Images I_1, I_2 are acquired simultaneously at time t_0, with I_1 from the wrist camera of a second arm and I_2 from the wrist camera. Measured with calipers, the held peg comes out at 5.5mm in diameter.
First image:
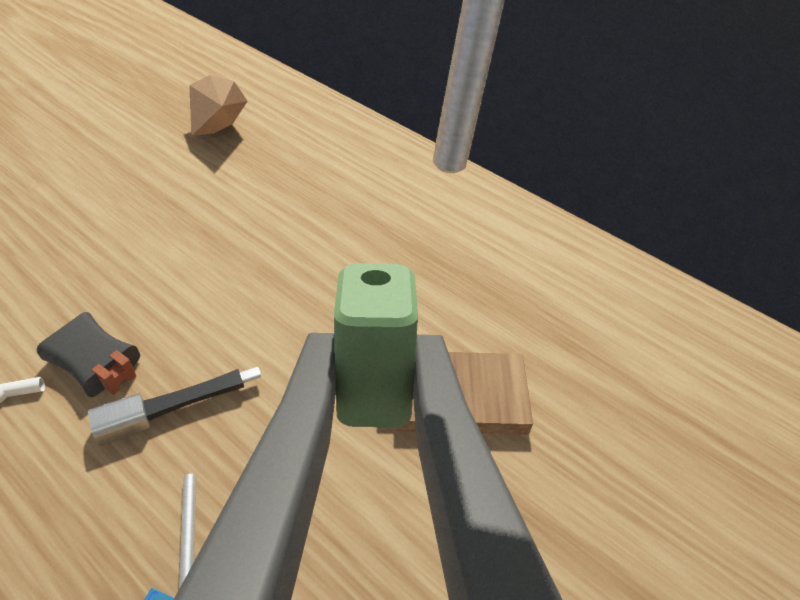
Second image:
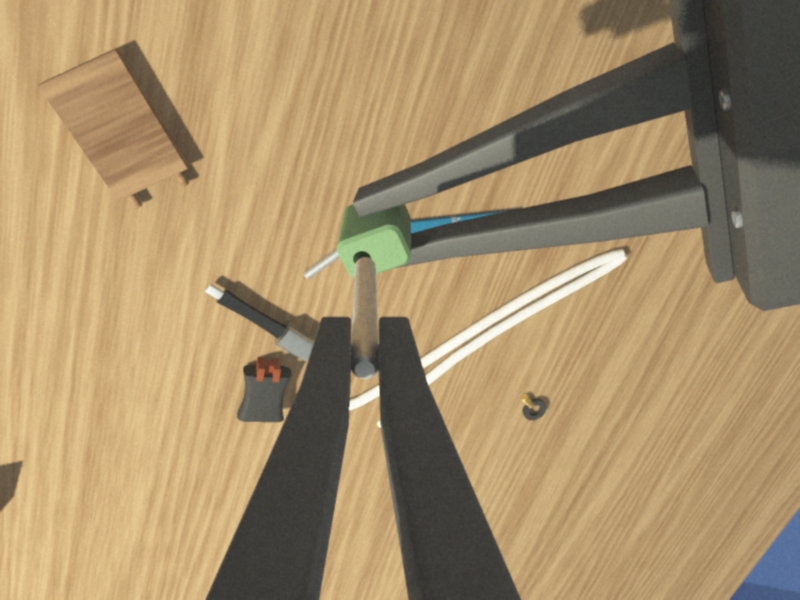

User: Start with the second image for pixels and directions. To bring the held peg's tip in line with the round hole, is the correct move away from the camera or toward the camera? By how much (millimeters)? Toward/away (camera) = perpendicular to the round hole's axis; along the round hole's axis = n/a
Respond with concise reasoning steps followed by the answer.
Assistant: The second image: leading end at (365, 265), round hole at (362, 259)
The first image: leading end at (448, 167), round hole at (375, 277)
Let g be the gap along the axis, d the offset away from the second image's camera, and s the offset to the right in the second image
s ≈ 1.1 mm
In the second image it looks 1.6 mm out along the axis: 0.52 g + 0.85 d = 1.6
In the first image it looks 17.9 mm out along the axis: 0.86 g + 0.26 d - 0.45 s = 17.9
Solving: g = 25.5 mm, d = -13.7 mm
So: Away, 13.7 mm
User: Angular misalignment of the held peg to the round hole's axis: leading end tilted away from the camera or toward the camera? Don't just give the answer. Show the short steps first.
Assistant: If it were straight, the held peg would be seen about 32° from end-on
It's seen about 24° from end-on
Its tail end leans 32 - 24 = 8° toward the camera, so its leading end points away from the camera
So: Away
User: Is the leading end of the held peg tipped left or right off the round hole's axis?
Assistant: Left
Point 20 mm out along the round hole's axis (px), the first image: (377, 179)
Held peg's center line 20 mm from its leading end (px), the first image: (475, 39)
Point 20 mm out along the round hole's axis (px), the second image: (357, 295)
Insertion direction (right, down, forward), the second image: [0.02, -0.57, 0.82]
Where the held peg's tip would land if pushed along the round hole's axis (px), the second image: (370, 220)
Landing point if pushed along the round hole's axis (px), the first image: (437, 300)
